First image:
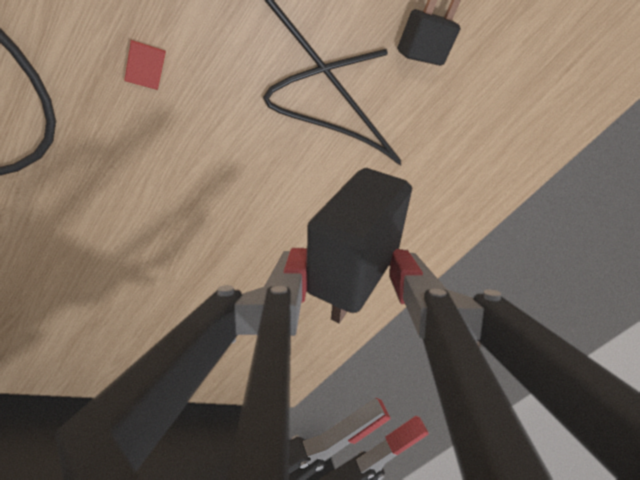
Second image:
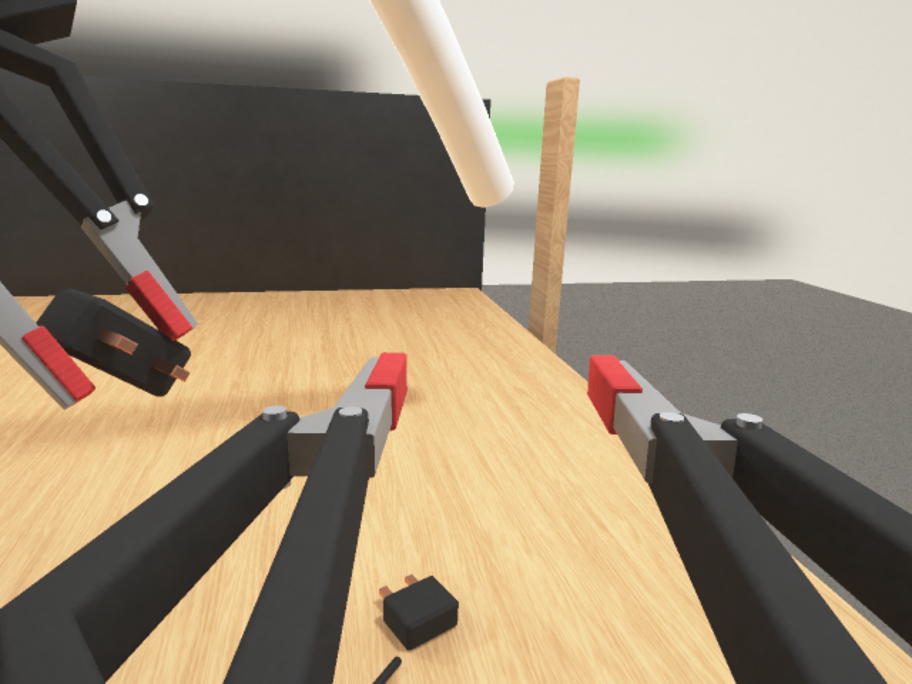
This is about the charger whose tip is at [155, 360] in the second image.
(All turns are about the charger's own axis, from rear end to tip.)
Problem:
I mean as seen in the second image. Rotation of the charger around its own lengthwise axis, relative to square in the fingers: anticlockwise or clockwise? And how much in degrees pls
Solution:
Anticlockwise, 28 deg
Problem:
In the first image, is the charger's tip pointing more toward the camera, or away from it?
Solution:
Away
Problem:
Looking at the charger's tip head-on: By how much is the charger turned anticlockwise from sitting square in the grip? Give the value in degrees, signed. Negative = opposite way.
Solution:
28
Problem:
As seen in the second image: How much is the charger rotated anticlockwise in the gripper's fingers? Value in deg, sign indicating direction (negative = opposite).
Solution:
28
